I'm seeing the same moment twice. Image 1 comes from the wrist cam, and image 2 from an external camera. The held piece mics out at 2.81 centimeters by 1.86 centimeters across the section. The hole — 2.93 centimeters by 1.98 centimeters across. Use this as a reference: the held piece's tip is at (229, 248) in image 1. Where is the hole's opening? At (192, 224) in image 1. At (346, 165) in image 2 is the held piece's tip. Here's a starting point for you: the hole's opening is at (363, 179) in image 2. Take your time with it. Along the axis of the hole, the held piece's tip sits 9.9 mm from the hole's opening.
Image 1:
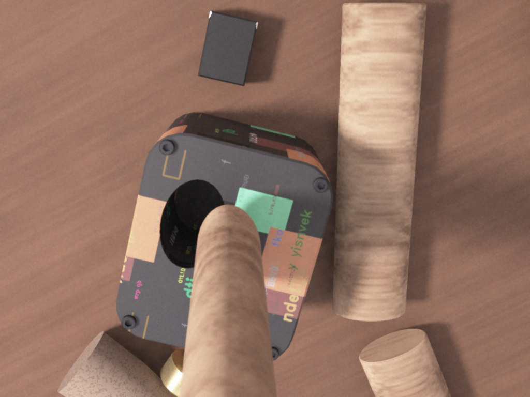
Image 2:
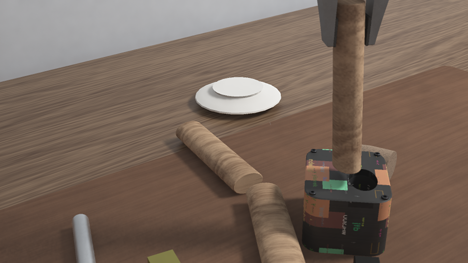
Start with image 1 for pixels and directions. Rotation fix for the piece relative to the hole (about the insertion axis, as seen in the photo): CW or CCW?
CW

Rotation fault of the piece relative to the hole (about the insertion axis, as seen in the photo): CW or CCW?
CCW

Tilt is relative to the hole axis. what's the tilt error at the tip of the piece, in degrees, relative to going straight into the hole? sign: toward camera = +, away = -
+4.6°

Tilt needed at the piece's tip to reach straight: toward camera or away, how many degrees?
Away, 4.6°

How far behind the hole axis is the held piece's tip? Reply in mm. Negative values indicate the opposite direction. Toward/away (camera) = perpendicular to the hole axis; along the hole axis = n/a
2
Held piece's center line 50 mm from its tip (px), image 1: (228, 346)
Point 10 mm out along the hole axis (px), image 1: (189, 235)
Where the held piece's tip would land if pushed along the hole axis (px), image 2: (345, 177)
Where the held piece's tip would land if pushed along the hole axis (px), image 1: (230, 237)

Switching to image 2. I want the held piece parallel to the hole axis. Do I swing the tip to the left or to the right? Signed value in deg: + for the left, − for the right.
3.7

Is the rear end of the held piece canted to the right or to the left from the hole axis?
Left
